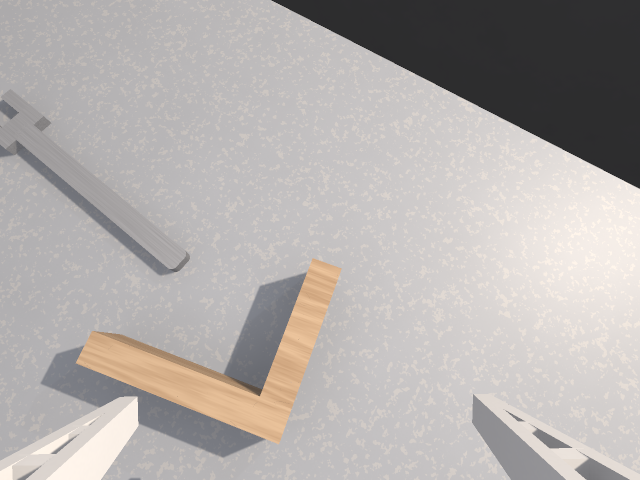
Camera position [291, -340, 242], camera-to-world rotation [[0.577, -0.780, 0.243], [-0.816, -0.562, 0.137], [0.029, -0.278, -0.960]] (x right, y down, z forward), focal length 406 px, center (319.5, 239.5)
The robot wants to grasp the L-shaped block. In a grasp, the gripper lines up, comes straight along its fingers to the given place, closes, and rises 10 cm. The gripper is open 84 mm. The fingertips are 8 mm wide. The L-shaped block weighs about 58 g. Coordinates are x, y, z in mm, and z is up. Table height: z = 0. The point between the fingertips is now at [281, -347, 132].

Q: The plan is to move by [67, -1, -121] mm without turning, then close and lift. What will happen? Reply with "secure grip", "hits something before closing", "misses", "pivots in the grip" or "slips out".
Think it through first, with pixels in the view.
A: Open fingertips: [304, 283] and [448, 283]
Their height above the table: 10 mm
Way in: a finger hits the L-shaped block at [297, 298].
Answer: hits something before closing

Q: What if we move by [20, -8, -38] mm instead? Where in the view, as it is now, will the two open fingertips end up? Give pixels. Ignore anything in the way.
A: [238, 360] and [477, 359]

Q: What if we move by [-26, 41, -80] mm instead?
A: [100, 381] and [293, 380]
